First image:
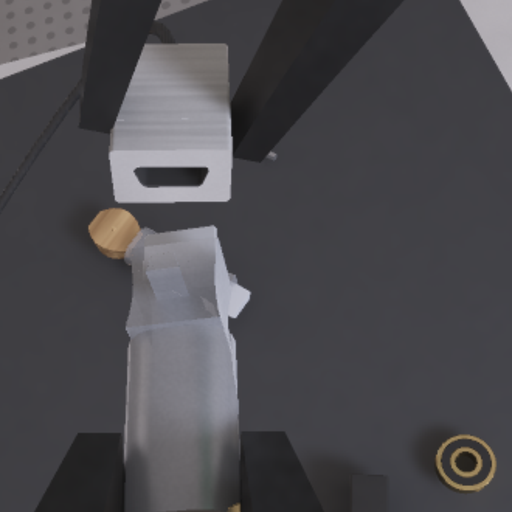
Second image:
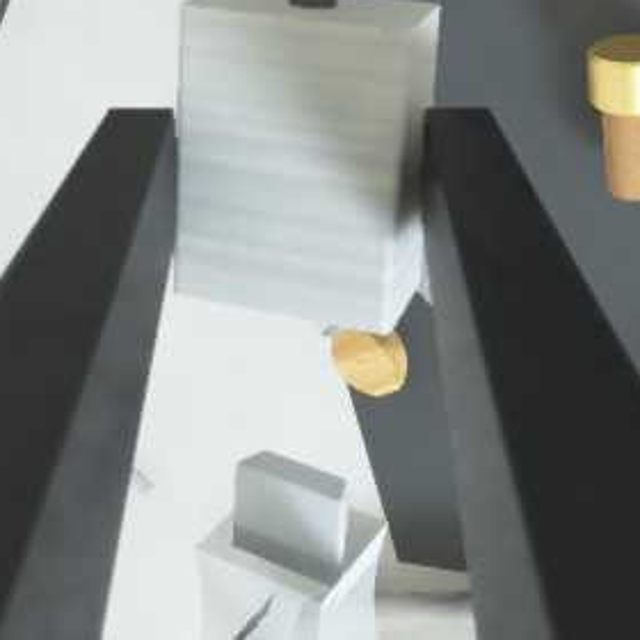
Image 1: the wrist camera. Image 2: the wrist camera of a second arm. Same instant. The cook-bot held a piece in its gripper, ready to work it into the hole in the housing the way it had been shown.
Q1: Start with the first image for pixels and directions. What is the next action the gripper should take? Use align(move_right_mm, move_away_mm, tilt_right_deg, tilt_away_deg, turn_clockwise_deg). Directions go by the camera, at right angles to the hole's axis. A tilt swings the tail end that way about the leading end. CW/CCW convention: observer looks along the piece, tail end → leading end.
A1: align(-2.3, 5.1, 0, 0, 11)
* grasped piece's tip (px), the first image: [182, 237]
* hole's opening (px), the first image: [171, 177]
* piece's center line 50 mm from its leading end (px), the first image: [182, 467]
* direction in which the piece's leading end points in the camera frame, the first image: [0.00, -0.86, 0.50]
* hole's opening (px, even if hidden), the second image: [298, 285]
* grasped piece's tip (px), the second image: [296, 472]
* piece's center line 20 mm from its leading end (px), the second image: [289, 619]
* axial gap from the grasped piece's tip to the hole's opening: 21.1 mm
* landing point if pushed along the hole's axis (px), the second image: [304, 307]
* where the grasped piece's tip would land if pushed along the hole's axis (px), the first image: [182, 160]
